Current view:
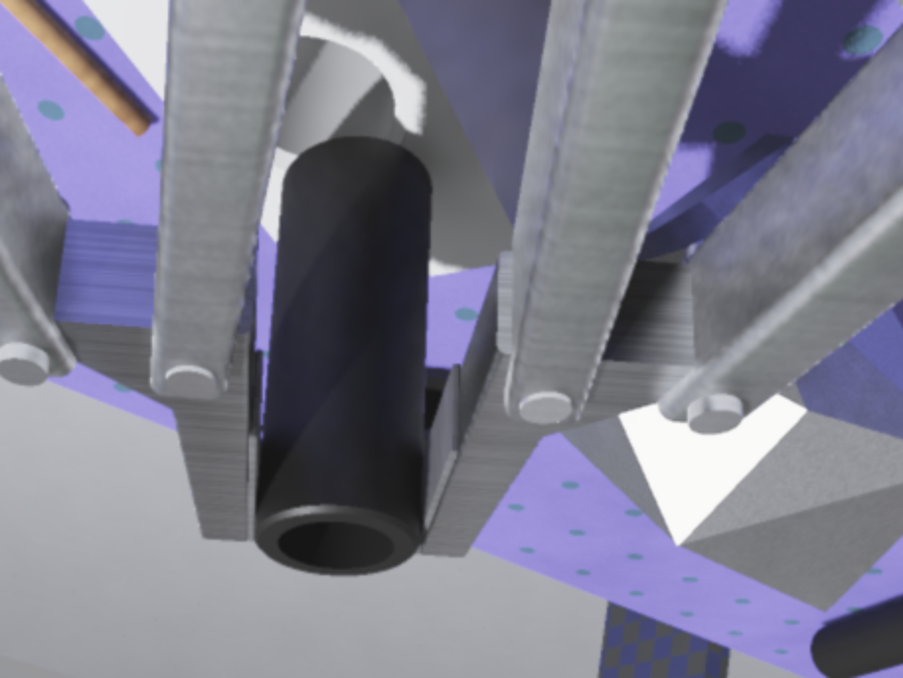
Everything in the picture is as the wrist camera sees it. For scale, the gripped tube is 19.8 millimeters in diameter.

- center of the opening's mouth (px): (310,112)
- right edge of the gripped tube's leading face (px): (430,201)
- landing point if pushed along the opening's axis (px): (361,166)
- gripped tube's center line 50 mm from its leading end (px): (336,542)
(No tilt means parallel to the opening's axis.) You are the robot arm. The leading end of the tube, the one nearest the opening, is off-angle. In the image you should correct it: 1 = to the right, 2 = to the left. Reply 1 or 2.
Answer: 1
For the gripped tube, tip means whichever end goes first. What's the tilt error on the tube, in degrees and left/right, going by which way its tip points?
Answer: 7° left
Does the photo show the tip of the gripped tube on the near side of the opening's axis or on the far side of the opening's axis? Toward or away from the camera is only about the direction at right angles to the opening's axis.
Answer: far side
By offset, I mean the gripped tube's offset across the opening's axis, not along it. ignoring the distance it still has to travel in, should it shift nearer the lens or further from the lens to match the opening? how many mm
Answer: nearer the lens, 7.7 mm
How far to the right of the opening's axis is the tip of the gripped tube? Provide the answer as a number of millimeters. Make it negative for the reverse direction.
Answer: 7.8
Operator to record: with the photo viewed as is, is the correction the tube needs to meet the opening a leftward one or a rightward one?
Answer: Leftward
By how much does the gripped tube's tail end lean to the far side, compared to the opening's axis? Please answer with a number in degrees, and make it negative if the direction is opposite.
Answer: -4
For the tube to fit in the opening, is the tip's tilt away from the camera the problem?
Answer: Yes
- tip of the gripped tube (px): (356,192)
